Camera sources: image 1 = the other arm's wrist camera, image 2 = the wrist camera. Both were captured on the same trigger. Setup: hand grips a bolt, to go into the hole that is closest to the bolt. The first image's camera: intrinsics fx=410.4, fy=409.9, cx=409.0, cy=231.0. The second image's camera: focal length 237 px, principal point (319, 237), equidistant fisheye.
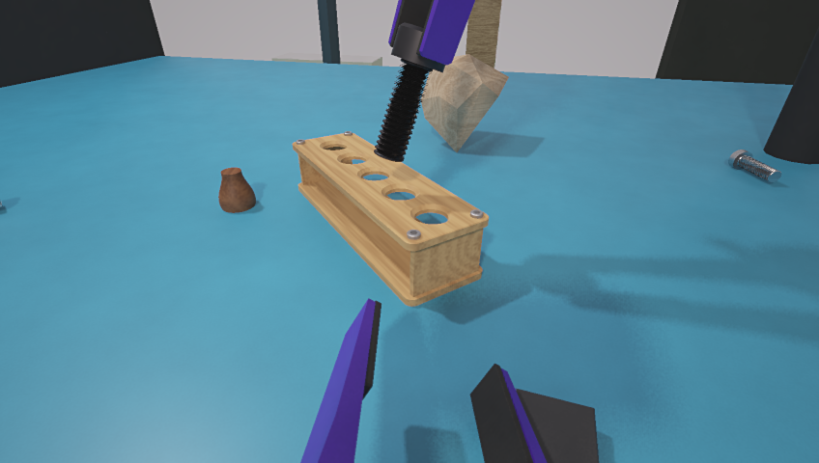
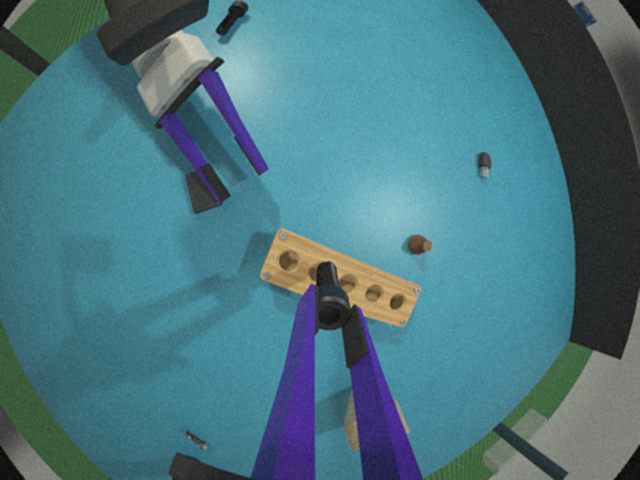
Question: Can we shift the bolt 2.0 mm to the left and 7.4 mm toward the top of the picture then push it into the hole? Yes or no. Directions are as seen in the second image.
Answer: No. That move goes the wrong way. Swing the bolt's tail end 10° to the right and 17° toward the top of the picture, pivoting on its leading end. Shift the bolt 2.0 mm to the left and 7.4 mm toward the bottom of the picture. Then slide it straight in.
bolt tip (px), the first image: (388, 156)
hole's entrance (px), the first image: (400, 191)
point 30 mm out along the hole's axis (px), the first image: (400, 136)
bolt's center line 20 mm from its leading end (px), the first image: (400, 116)
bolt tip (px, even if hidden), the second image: (326, 269)
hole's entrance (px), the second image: (319, 273)
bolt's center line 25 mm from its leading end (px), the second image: (327, 286)
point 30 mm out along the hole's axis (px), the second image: (326, 281)
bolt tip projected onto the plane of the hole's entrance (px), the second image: (321, 265)
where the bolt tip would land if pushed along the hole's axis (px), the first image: (389, 195)
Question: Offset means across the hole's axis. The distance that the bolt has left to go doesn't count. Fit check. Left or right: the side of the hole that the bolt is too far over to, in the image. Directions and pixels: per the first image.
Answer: Left
